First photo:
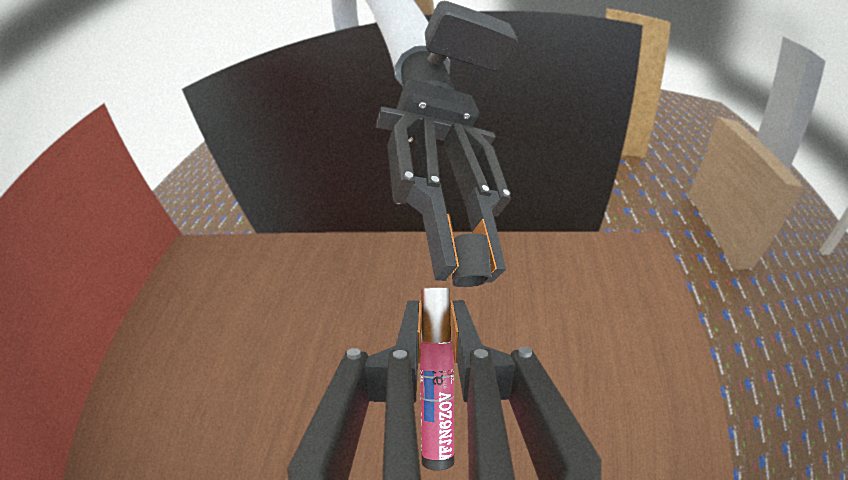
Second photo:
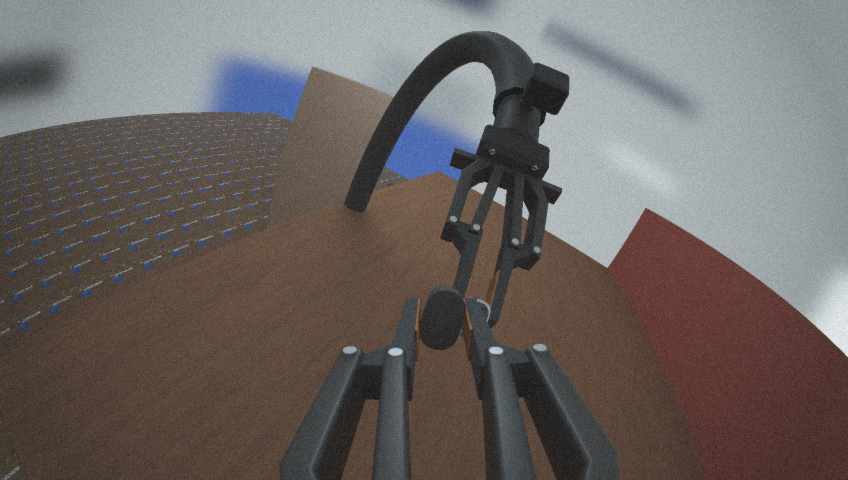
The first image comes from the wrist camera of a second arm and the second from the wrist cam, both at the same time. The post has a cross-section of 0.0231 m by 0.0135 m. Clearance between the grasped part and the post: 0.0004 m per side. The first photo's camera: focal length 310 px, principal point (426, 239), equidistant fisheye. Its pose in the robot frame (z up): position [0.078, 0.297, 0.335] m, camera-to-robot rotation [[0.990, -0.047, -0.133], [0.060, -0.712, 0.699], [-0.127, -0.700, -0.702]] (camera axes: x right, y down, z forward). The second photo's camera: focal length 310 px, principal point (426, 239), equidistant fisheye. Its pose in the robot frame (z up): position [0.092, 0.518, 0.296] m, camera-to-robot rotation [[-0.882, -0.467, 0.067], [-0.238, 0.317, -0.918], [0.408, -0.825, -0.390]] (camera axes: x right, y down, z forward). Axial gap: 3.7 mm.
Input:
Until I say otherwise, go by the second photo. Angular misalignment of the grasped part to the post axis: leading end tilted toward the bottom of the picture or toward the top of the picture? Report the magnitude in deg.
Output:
Up, 7 degrees
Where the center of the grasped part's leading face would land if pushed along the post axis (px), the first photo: (471, 289)
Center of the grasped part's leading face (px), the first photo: (471, 281)
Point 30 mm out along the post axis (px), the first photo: (433, 230)
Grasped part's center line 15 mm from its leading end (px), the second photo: (442, 318)

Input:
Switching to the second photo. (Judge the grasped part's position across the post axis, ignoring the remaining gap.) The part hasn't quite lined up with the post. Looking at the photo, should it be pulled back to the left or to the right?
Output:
It should be pulled back to the right.

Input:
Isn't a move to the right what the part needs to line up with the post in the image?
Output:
Yes
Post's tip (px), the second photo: (474, 321)

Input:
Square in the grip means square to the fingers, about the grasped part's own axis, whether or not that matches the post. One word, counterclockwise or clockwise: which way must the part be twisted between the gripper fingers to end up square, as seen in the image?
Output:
counterclockwise

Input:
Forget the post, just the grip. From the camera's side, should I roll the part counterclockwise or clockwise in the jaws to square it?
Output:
counterclockwise

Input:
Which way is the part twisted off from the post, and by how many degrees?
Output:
Counterclockwise, 2°
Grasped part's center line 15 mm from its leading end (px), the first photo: (469, 253)

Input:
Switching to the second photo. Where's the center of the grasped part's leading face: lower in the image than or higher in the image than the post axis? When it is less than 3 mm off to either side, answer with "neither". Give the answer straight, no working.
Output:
Higher
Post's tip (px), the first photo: (435, 289)
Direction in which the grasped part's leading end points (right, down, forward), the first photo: [0.03, 0.94, -0.35]
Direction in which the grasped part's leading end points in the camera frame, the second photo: [0.02, 0.04, 1.00]

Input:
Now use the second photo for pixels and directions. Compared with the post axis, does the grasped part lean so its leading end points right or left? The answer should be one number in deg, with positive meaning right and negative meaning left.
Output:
1
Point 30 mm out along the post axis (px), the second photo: (485, 328)
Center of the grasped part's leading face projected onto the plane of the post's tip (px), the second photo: (440, 311)
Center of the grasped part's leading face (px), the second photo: (441, 311)

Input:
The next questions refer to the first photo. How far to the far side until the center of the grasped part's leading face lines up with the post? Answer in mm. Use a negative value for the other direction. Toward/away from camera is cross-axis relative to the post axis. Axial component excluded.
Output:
-2.4

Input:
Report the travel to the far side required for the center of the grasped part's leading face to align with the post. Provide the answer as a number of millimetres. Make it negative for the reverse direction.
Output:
-2.4
